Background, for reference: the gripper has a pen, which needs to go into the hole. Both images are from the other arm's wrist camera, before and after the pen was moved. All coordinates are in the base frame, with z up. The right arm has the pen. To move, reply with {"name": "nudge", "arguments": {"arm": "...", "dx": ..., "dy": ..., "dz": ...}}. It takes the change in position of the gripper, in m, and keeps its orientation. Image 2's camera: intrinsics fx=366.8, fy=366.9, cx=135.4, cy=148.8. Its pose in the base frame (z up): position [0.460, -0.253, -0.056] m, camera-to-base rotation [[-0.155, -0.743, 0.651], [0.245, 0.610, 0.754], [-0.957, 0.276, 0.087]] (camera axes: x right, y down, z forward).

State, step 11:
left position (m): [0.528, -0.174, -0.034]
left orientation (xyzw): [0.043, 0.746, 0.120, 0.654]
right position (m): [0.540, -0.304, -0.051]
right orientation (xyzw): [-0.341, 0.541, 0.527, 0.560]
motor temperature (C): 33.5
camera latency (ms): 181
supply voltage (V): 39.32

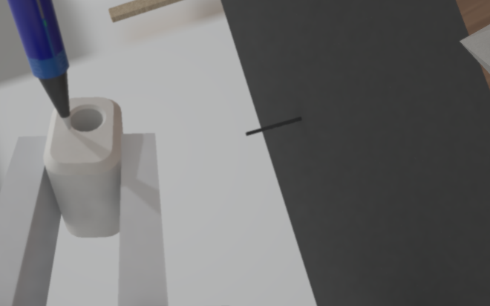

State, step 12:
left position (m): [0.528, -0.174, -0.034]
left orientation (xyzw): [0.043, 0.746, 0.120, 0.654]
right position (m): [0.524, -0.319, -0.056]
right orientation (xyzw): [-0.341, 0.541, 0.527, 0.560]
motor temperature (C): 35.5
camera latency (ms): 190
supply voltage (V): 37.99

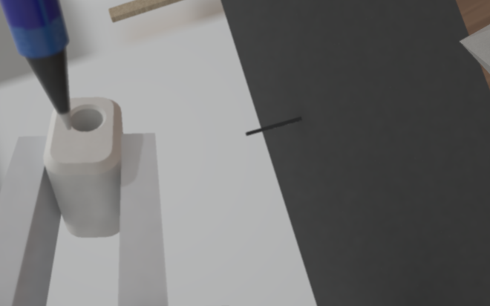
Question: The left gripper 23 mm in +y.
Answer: {"name": "nudge", "arguments": {"arm": "left", "dx": 0.000, "dy": 0.023, "dz": 0.000}}
